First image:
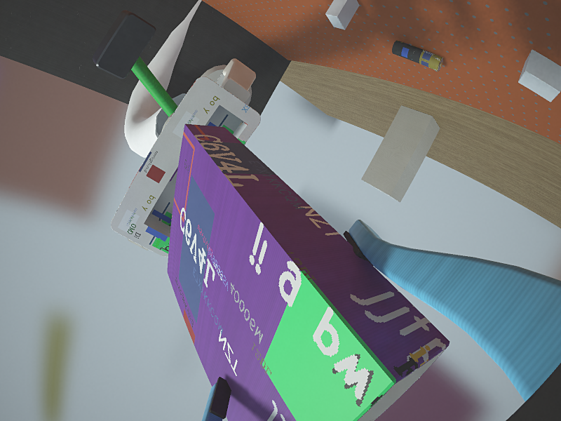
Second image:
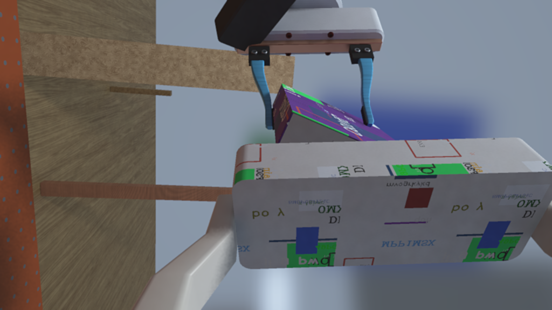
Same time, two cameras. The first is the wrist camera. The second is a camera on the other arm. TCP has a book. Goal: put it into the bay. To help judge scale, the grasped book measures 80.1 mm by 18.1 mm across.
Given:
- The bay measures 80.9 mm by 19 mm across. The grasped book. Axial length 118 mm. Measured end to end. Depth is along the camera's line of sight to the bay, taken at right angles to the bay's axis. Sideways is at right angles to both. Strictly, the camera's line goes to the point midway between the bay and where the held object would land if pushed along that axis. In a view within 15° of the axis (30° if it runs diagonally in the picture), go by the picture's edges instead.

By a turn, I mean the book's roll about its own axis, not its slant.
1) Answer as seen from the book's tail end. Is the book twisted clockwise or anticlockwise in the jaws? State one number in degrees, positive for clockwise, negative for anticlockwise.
-25
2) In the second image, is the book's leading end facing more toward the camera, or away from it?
Toward
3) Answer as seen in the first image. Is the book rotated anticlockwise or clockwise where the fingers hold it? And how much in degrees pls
Anticlockwise, 25°
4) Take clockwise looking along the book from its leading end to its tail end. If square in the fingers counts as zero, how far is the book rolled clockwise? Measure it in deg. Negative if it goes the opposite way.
25
